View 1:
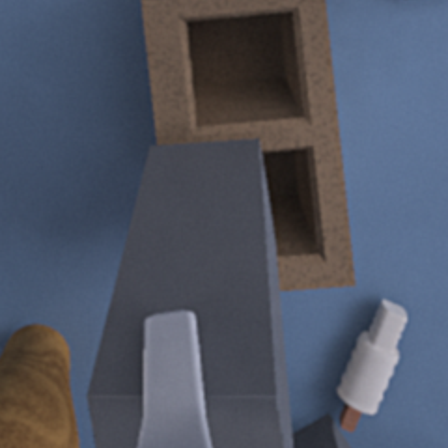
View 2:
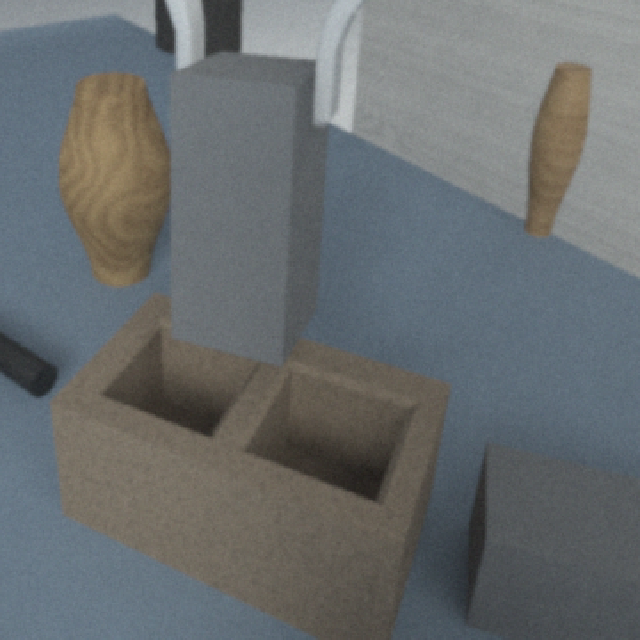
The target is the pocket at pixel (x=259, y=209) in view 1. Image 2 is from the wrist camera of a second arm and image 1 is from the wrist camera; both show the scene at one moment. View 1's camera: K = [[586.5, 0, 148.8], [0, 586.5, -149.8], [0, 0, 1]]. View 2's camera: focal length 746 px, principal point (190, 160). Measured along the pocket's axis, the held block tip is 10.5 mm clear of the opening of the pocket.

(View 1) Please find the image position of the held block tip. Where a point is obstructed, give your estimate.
(212, 194)

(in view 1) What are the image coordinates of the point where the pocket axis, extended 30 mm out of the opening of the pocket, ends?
(278, 293)

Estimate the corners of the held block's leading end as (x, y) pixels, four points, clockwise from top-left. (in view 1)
(150, 145), (259, 137), (275, 244), (167, 248)

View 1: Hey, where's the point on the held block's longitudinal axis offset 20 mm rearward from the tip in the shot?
(208, 252)

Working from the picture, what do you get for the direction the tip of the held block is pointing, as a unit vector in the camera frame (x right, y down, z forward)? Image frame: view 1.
[0.15, -0.08, 0.99]

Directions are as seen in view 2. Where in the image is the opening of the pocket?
(182, 371)

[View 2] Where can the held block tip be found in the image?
(246, 323)

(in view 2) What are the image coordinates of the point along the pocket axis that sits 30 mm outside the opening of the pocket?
(181, 272)

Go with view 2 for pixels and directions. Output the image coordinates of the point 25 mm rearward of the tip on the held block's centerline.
(249, 233)

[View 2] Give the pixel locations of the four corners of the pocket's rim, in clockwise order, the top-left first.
(160, 321), (260, 354), (209, 432), (100, 389)

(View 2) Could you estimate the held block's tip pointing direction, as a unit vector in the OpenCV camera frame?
[0.00, 0.95, 0.32]

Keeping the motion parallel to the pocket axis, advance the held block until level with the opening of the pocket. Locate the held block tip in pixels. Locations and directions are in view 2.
(245, 356)

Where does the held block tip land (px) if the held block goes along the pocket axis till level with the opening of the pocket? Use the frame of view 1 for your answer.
(209, 171)

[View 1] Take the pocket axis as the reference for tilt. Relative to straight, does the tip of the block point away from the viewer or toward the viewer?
toward

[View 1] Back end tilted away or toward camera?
away

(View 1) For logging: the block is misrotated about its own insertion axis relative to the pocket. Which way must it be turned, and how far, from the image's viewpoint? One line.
clockwise 3 degrees

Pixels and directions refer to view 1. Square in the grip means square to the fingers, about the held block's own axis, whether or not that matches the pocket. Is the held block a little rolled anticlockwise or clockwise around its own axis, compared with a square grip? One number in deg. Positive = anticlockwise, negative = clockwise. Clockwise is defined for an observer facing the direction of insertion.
0

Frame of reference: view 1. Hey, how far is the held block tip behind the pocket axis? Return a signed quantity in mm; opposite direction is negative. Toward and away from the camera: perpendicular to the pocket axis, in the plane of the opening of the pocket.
-12

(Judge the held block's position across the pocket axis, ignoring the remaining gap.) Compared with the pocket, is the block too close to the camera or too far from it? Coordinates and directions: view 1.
Too close

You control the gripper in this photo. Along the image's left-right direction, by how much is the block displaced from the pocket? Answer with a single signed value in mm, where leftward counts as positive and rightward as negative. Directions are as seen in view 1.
+12 mm

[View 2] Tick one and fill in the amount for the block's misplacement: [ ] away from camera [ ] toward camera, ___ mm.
Away from camera, 6 mm

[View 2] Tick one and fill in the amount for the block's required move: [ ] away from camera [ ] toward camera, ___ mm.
Toward camera, 6 mm
